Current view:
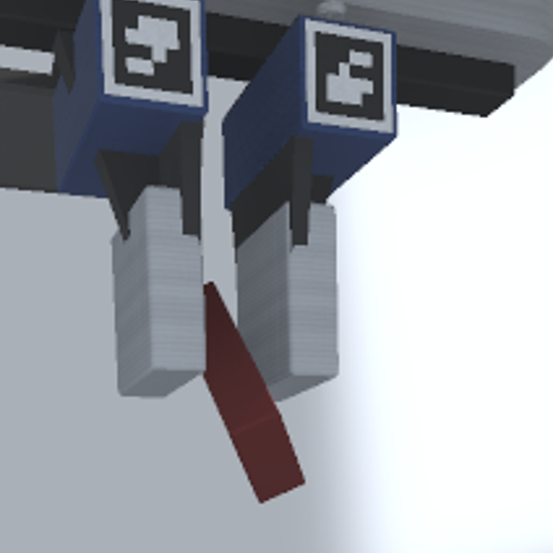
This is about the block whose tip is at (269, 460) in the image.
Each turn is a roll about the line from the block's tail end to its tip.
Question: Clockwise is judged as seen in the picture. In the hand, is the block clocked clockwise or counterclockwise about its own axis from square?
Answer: counterclockwise
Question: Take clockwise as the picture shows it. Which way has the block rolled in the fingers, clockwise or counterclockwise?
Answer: counterclockwise
